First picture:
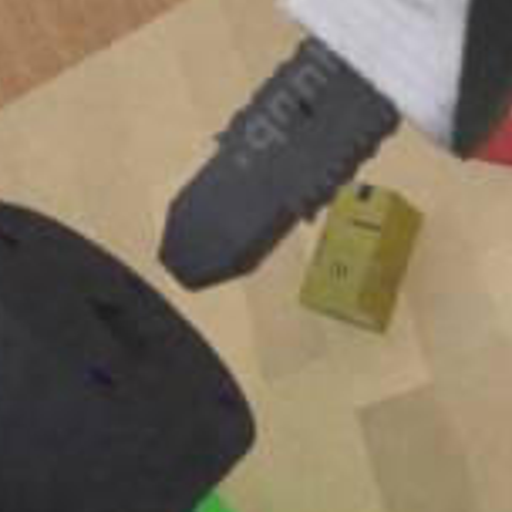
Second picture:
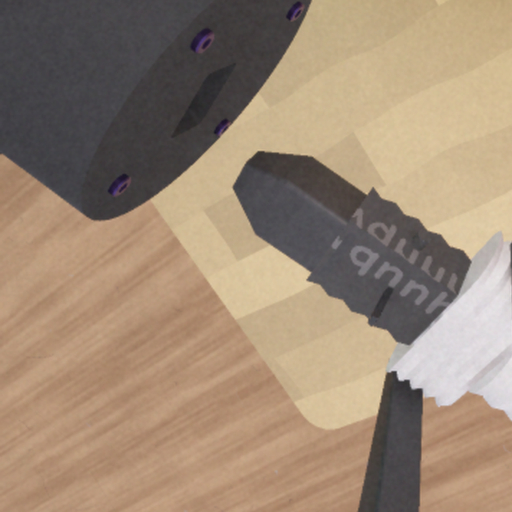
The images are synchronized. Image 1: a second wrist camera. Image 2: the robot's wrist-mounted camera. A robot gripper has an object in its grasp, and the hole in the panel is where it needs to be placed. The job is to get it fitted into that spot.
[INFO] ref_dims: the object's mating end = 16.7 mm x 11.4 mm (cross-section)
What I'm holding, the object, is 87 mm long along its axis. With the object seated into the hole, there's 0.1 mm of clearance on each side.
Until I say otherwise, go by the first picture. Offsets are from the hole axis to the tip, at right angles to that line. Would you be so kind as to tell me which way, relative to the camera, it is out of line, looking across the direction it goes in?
Toward the camera

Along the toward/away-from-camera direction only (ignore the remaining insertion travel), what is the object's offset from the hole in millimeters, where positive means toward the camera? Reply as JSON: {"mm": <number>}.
{"mm": 6.2}

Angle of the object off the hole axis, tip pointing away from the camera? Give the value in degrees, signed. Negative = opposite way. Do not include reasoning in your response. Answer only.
-3

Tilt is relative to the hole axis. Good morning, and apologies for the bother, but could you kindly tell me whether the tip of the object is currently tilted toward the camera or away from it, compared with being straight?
Toward

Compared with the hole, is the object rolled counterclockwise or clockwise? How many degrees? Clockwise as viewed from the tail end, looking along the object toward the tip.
counterclockwise, 11°

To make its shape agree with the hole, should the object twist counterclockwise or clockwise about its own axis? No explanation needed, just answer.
clockwise

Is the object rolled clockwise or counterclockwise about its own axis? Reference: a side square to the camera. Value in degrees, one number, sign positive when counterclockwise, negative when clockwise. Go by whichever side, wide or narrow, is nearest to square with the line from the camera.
-24
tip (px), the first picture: (176, 276)
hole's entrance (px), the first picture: (125, 332)
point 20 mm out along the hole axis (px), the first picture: (200, 251)
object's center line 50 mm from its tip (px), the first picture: (370, 64)
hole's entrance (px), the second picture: (203, 100)
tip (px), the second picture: (245, 169)
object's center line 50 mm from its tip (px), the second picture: (451, 311)
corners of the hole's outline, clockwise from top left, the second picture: (207, 74), (238, 61), (200, 123), (168, 140)
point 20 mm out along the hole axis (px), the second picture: (284, 162)
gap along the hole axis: 15.3 mm
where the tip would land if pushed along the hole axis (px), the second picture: (181, 120)
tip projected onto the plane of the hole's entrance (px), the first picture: (117, 340)

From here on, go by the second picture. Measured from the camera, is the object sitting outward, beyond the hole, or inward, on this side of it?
Inward

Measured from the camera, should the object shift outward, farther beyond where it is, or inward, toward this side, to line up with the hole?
Outward
